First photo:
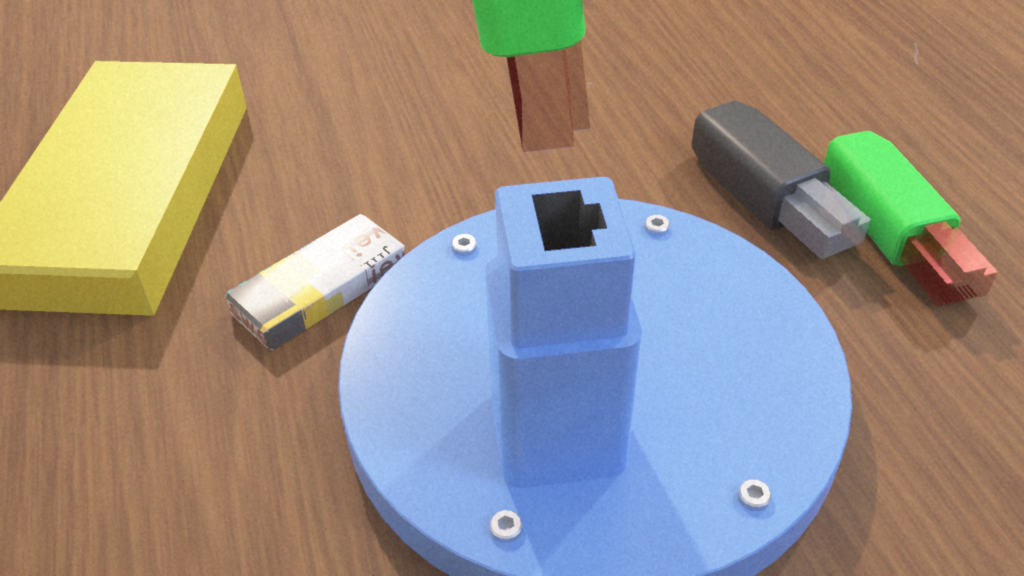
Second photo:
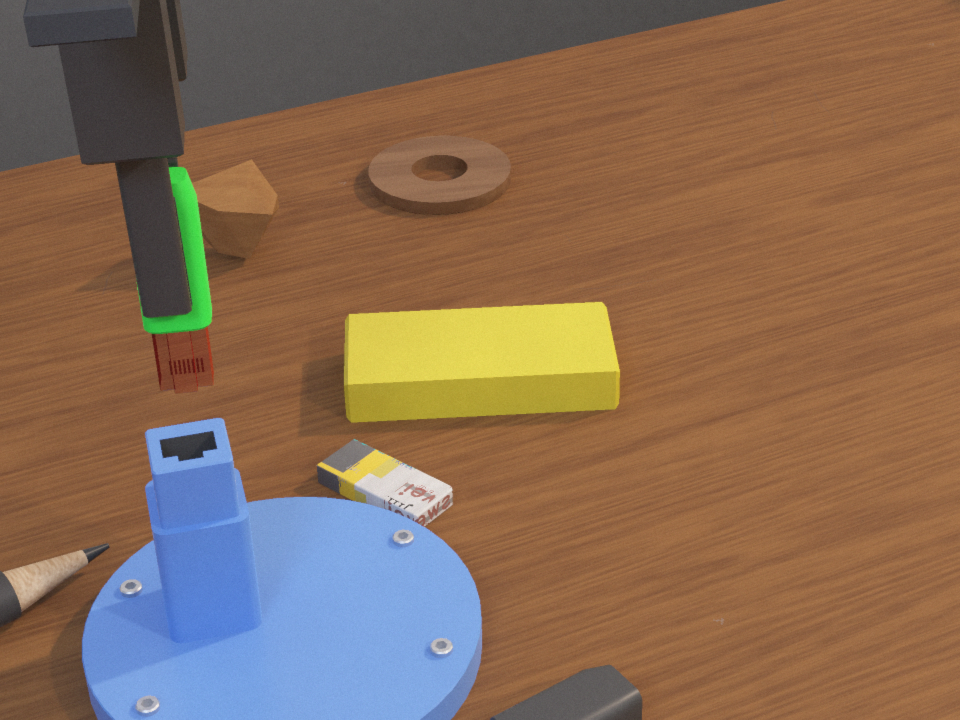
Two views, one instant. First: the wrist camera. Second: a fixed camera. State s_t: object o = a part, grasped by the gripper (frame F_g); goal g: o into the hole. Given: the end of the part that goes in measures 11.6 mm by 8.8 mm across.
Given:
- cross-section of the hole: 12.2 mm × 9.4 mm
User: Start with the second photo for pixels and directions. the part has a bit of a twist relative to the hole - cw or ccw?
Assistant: cw

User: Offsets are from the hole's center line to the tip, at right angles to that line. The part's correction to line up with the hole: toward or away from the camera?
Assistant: Toward

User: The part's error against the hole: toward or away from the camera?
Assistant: Away

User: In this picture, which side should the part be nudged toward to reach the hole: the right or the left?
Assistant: It should be nudged toward the left.

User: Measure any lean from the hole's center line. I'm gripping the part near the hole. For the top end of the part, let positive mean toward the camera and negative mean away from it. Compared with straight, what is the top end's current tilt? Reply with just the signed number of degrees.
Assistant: -7
